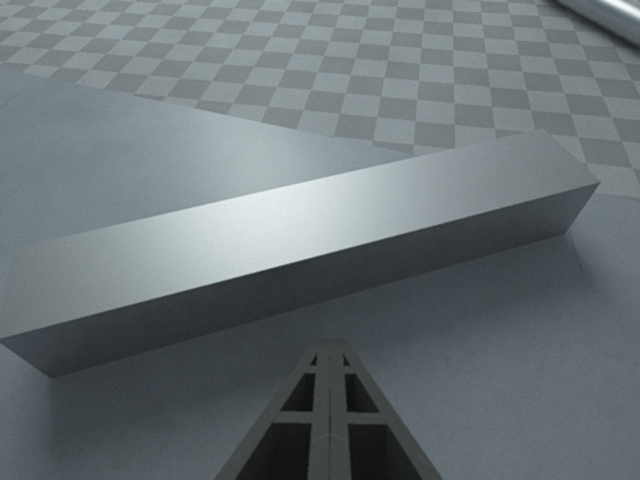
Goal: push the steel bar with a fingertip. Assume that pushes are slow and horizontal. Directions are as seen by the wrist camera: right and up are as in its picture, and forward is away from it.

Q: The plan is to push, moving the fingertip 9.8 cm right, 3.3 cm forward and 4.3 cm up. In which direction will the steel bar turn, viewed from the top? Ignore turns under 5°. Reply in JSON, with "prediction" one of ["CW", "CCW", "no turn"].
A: {"prediction": "no turn"}
